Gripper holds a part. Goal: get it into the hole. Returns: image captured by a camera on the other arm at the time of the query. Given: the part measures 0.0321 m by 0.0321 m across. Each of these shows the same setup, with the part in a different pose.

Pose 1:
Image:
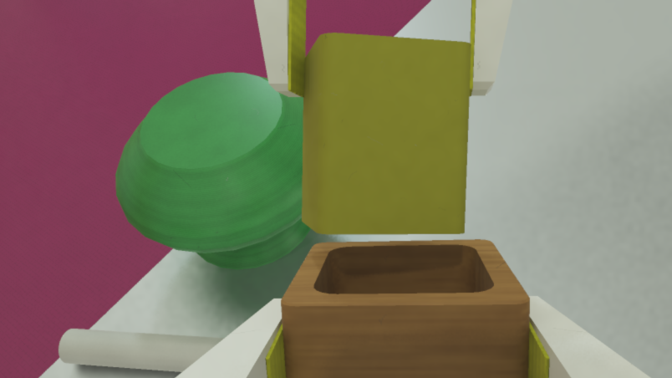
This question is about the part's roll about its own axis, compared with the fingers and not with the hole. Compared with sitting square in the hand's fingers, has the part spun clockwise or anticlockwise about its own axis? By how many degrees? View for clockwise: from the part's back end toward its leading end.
22° anticlockwise

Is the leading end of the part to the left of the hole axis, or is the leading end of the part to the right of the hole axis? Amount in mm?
5.5 mm left

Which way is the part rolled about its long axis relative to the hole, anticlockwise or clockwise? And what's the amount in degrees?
17° anticlockwise

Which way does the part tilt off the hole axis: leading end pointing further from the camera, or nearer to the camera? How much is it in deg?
7° nearer

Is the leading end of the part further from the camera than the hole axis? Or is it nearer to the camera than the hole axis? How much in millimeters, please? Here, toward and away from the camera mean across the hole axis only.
5.6 mm further
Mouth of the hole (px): [401, 266]
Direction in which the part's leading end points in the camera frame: [-0.02, 1.00, 0.08]
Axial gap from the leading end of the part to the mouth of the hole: 8.1 mm

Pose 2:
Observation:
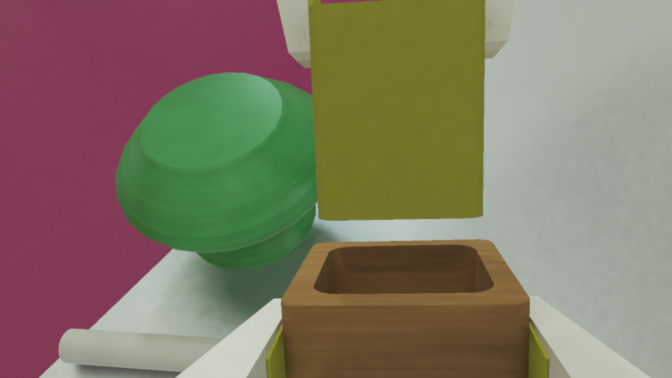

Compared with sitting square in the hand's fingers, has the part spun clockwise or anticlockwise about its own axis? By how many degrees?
1° anticlockwise

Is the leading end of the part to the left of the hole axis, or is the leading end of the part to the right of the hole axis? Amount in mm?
0.2 mm left

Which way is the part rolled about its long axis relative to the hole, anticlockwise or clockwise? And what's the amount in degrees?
0°

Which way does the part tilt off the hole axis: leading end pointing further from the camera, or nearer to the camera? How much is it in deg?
0°

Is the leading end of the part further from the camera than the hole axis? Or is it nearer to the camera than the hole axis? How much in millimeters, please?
1.3 mm nearer
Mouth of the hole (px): [401, 266]
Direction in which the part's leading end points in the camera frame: [0.04, 0.98, 0.20]
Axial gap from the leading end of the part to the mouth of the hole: 14.4 mm

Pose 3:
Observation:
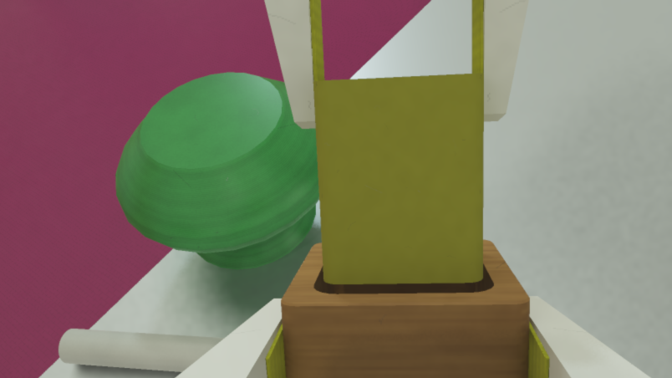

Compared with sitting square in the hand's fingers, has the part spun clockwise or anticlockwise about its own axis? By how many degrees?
0°

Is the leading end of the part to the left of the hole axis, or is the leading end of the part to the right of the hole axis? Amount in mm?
0.0 mm

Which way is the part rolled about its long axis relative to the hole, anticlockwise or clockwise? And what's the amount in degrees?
0°

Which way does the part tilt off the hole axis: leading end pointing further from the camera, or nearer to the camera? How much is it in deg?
0°

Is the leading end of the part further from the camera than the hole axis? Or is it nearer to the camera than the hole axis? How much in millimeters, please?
0.0 mm
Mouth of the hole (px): [401, 266]
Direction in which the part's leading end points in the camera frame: [0.04, 0.98, 0.20]
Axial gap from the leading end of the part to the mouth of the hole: 1.3 mm

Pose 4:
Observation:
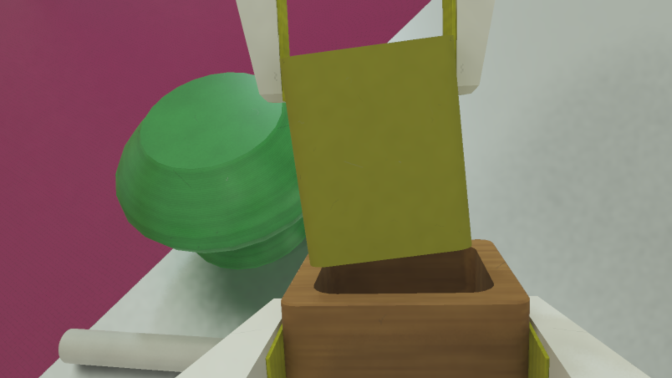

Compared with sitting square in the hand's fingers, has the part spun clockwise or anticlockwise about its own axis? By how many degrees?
0°

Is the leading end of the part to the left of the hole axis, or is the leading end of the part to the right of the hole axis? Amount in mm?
3.2 mm left

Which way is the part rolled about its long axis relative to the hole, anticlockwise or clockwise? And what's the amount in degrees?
5° anticlockwise

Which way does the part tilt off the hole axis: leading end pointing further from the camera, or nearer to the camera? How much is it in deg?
0°

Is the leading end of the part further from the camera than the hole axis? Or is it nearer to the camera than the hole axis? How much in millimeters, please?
2.0 mm nearer
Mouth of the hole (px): [401, 266]
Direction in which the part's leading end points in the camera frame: [0.13, 0.97, 0.20]
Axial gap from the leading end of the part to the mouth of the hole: 7.0 mm

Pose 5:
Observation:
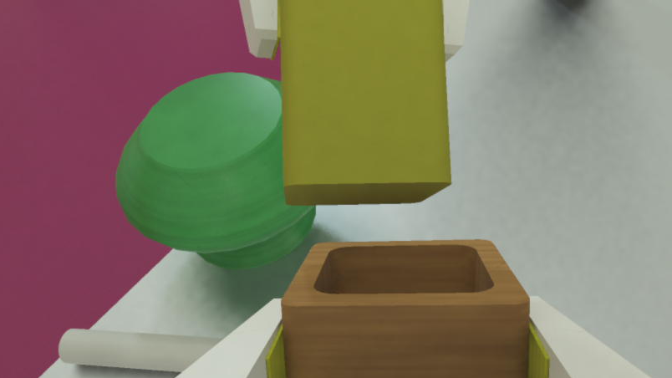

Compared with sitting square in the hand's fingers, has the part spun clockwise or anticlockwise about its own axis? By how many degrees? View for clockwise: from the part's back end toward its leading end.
10° clockwise

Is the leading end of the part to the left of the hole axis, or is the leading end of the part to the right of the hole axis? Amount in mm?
8.5 mm left

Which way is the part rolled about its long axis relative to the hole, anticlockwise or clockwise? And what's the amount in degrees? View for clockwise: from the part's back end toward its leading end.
11° anticlockwise

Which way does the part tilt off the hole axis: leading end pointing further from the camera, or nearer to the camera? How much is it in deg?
17° nearer

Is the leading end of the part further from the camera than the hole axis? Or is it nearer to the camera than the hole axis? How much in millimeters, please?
4.3 mm nearer
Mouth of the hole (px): [401, 266]
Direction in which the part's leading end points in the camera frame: [0.03, 0.99, -0.10]
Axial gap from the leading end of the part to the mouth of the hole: 17.1 mm

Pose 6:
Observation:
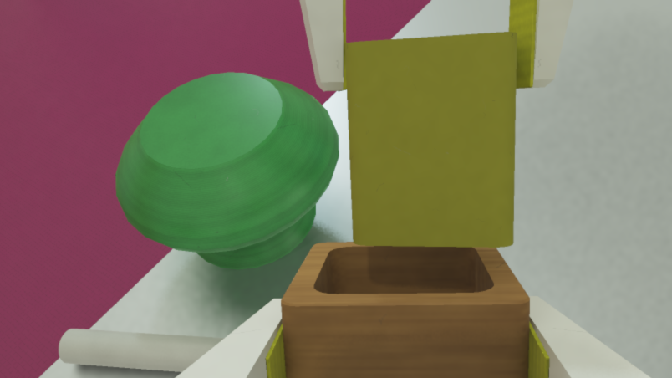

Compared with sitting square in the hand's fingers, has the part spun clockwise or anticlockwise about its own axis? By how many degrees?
19° clockwise

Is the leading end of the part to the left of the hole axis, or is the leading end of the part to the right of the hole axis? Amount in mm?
7.5 mm right

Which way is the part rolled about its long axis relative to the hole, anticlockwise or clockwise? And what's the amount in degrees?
7° clockwise

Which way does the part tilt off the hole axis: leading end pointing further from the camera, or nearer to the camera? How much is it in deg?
0°

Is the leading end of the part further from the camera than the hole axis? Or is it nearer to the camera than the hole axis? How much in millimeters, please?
2.0 mm further
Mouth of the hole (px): [401, 266]
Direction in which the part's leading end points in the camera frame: [0.04, 0.98, 0.20]
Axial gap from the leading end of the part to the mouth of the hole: 8.2 mm

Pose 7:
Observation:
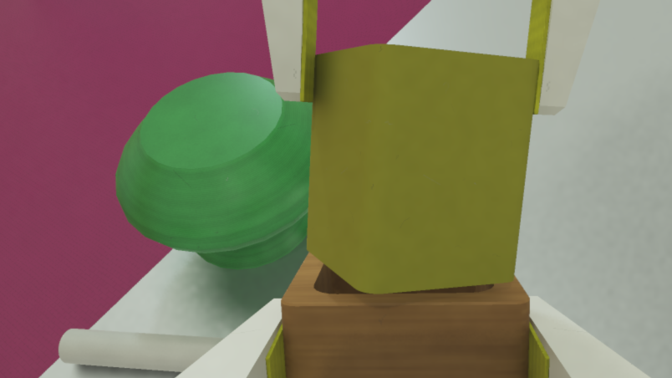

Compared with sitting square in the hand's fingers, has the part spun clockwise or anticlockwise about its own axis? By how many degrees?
28° anticlockwise

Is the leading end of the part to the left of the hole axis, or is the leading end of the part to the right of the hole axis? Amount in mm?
0.4 mm right

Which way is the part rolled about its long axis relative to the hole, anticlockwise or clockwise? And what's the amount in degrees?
28° anticlockwise

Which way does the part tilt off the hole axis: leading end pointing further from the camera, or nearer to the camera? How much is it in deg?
1° nearer

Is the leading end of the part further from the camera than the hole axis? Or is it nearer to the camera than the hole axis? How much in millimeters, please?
13.5 mm nearer
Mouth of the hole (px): [401, 266]
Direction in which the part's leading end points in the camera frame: [-0.05, 0.98, 0.19]
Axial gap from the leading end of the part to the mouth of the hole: 4.8 mm

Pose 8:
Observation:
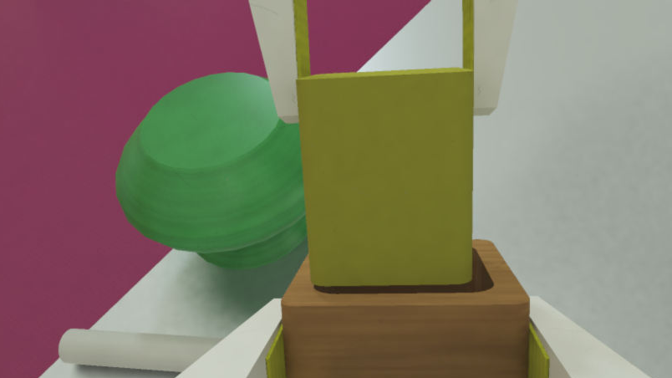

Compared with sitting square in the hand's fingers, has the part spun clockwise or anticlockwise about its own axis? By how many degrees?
0°

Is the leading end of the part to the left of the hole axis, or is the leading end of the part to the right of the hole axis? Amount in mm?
2.4 mm left

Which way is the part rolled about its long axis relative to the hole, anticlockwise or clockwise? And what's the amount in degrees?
0°

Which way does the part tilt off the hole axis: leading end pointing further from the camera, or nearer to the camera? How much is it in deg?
4° further

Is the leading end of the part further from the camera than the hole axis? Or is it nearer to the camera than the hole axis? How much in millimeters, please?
1.8 mm nearer
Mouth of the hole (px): [401, 266]
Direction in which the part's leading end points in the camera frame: [0.05, 0.96, 0.27]
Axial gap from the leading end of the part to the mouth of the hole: 2.8 mm
